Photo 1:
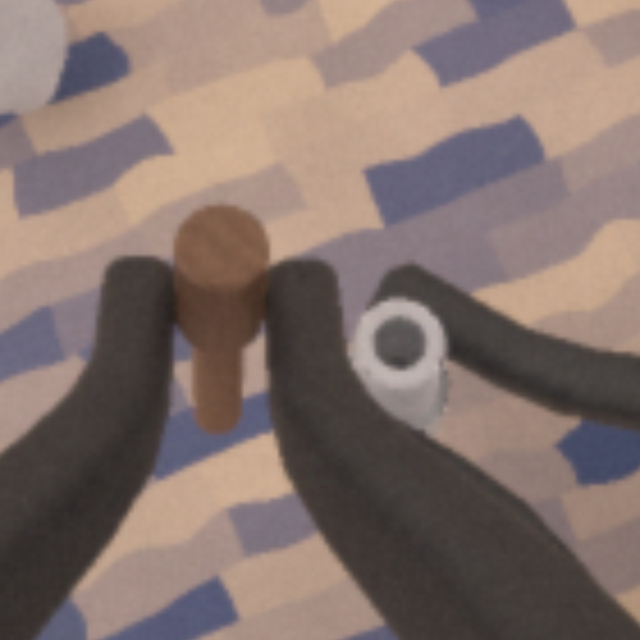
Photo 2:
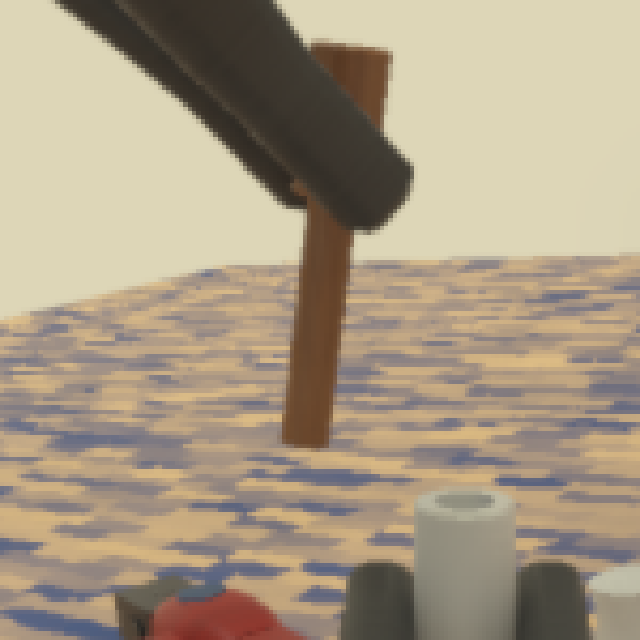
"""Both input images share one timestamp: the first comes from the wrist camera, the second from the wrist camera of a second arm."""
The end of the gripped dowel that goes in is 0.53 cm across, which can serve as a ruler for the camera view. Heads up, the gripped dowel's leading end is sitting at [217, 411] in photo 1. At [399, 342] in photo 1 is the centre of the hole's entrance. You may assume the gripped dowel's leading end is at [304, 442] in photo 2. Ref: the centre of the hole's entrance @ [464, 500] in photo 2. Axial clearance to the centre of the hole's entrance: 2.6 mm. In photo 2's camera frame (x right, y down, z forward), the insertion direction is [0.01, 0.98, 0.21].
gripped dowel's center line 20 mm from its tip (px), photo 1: [219, 341]
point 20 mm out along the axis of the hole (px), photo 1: [406, 289]
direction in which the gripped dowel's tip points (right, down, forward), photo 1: [-0.01, 0.54, 0.84]
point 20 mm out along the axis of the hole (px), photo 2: [464, 302]
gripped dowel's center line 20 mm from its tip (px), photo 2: [325, 259]
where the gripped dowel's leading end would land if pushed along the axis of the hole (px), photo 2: [304, 465]
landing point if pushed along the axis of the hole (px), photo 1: [218, 417]

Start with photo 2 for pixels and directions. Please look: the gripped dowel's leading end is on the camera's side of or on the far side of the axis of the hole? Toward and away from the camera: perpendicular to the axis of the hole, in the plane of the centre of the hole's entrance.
far side

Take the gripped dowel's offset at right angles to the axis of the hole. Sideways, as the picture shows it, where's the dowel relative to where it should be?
Too far left

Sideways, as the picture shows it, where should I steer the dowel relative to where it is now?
Further right

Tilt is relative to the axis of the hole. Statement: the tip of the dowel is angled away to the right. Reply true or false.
false

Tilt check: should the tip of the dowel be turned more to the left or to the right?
right
